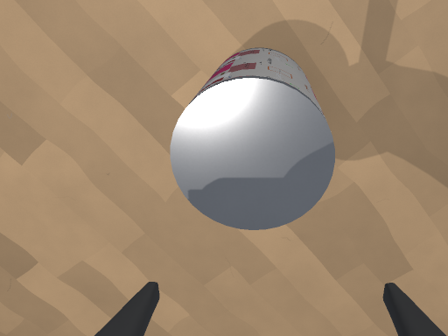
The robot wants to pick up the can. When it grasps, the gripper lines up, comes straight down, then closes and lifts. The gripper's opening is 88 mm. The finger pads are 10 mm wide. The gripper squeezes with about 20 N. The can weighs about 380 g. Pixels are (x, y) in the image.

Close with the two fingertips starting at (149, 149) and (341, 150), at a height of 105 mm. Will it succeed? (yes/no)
yes
